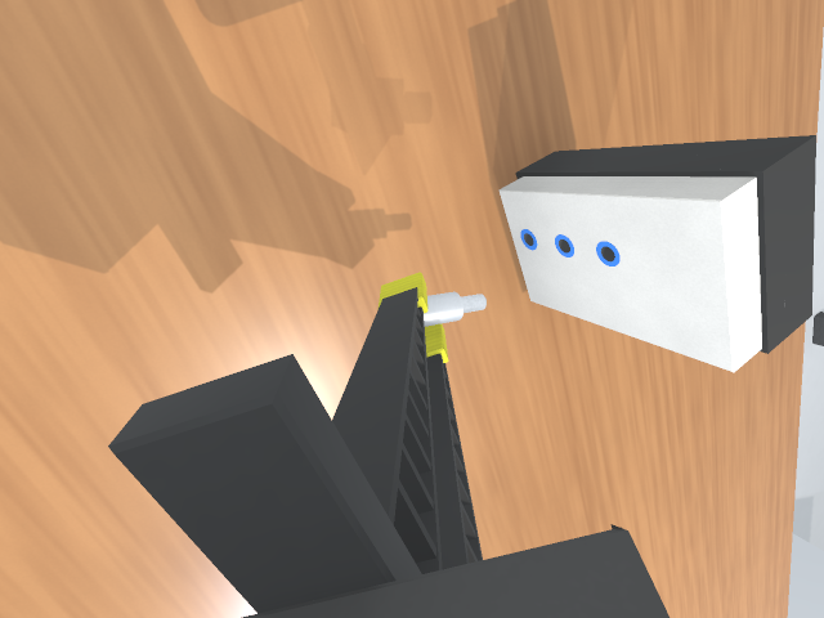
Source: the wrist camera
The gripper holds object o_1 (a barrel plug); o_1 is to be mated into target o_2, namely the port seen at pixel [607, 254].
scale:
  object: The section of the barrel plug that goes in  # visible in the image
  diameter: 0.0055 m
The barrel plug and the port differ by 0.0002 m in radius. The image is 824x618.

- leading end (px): (483, 301)
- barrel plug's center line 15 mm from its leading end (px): (445, 307)
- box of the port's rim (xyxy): [600, 246, 615, 261]
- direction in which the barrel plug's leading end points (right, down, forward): [0.90, -0.15, 0.42]
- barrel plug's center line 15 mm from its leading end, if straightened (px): (448, 323)
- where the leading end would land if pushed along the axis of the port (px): (573, 244)

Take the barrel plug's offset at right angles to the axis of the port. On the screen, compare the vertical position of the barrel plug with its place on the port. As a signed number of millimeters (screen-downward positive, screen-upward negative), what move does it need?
+9 mm

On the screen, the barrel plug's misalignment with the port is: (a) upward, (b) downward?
(a) upward

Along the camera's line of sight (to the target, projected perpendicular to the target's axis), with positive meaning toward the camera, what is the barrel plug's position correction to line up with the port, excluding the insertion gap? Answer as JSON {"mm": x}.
{"mm": 12}

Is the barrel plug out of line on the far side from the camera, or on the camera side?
On the far side from the camera, 12 mm.

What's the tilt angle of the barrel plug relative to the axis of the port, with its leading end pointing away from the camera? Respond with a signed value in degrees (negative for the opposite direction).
12

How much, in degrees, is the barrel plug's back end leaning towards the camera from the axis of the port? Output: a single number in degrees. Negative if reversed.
12

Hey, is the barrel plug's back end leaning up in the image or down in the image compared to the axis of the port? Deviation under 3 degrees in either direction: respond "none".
up

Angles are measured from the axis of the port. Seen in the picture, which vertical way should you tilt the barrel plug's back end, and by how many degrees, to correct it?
Down, 19°
